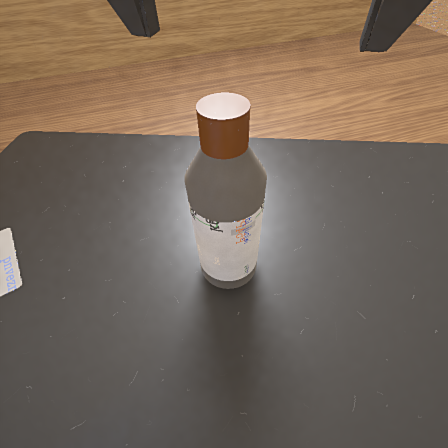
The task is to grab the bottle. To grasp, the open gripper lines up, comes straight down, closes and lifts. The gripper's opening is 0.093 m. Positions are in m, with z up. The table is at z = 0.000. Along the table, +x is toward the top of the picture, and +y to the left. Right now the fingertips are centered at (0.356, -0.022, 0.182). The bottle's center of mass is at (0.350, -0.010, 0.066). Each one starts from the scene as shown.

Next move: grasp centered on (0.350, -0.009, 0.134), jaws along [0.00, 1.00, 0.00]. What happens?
It's held firmly, and lifts cleanly.

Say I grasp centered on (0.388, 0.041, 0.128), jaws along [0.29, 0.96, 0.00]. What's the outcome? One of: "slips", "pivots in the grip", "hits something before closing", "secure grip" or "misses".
hits something before closing

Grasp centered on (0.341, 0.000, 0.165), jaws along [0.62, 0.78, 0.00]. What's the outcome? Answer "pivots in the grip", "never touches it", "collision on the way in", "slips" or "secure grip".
never touches it

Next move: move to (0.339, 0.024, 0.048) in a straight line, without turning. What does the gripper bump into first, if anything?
The bottle

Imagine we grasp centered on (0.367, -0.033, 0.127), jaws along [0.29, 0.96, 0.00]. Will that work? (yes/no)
no

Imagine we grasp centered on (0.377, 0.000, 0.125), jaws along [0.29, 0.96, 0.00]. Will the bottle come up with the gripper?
No.

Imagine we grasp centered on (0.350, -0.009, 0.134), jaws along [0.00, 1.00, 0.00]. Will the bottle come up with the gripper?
Yes

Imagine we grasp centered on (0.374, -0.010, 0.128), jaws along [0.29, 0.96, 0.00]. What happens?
A finger catches its edge, and pushes it aside.

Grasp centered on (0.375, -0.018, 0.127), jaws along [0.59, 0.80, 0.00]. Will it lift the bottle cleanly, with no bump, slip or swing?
No

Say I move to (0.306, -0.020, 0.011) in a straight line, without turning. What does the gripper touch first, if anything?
The bottle

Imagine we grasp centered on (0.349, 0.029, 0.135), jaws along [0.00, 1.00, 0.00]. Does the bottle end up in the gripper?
No.

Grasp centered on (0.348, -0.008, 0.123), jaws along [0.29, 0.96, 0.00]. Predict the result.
It's held firmly, and lifts cleanly.

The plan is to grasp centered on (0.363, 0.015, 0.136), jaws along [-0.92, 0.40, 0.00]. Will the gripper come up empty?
Yes
